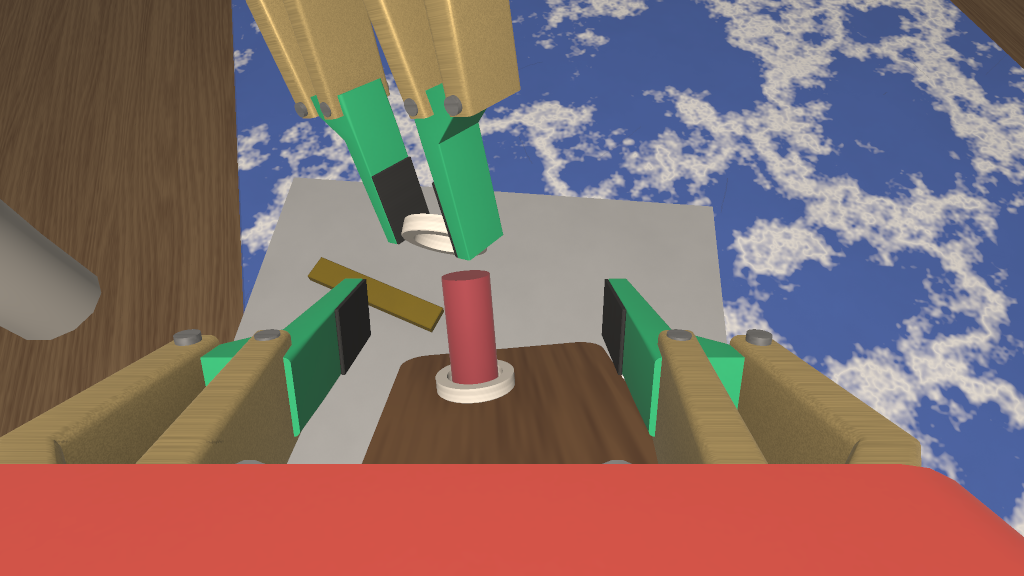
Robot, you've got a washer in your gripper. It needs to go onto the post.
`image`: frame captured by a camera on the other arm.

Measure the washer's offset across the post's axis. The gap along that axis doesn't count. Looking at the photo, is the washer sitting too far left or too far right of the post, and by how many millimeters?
Too far left, 6.2 mm
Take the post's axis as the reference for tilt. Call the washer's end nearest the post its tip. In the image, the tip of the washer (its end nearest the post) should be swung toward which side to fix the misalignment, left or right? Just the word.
right
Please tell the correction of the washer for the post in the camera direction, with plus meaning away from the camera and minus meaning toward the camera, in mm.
+5.3 mm
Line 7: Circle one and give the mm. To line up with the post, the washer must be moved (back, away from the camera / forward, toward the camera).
Back, away from the camera, 5.3 mm
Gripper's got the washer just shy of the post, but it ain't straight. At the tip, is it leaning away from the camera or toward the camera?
Toward
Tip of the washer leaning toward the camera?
Yes
